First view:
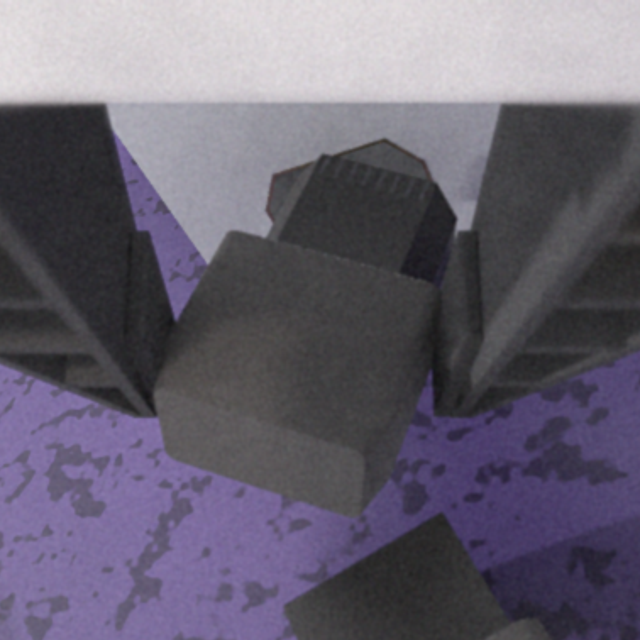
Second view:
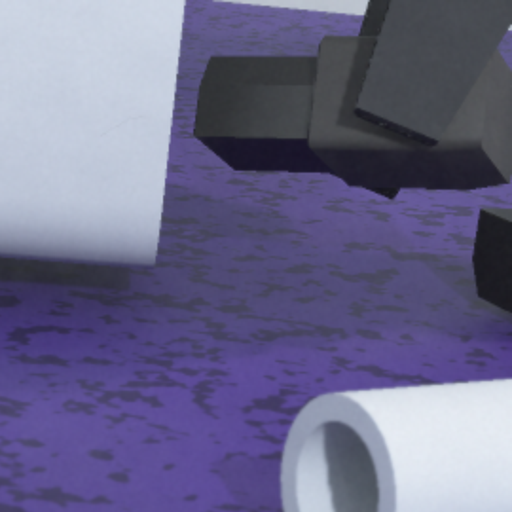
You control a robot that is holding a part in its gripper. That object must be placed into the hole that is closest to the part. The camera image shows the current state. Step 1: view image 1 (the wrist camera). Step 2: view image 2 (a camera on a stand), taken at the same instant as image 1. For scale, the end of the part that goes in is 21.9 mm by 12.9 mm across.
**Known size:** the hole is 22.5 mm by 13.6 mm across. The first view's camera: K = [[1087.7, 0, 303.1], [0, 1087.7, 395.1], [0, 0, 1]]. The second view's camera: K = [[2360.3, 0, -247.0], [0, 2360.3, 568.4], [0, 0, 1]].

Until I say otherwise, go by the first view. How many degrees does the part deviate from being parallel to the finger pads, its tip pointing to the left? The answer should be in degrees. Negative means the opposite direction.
-20
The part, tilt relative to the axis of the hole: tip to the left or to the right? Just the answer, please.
right
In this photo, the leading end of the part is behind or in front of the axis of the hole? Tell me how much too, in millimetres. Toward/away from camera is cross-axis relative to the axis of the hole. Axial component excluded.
5.4 mm in front
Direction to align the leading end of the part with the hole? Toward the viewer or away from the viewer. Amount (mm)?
5.4 mm away
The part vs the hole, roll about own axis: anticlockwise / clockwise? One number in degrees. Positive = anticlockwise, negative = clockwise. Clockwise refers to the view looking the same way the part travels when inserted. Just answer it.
-23
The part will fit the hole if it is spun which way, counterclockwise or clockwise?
counterclockwise
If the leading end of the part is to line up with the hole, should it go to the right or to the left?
left
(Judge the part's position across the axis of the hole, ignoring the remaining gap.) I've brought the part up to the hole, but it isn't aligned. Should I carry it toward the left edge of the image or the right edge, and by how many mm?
The left edge, 4.0 mm
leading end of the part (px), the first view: (377, 202)
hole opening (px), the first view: (347, 194)
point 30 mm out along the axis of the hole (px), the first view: (352, 361)
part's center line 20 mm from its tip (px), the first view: (325, 313)
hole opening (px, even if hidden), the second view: (163, 139)
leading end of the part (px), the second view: (218, 111)
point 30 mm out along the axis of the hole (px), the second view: (367, 154)
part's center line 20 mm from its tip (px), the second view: (350, 113)
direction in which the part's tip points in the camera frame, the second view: [-0.88, -0.11, 0.46]
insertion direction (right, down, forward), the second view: [-0.99, -0.10, 0.12]
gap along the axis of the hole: 7.9 mm
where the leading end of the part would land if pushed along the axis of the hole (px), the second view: (166, 107)
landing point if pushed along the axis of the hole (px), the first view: (374, 162)
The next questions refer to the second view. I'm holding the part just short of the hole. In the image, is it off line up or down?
up
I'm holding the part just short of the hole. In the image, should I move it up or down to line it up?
down
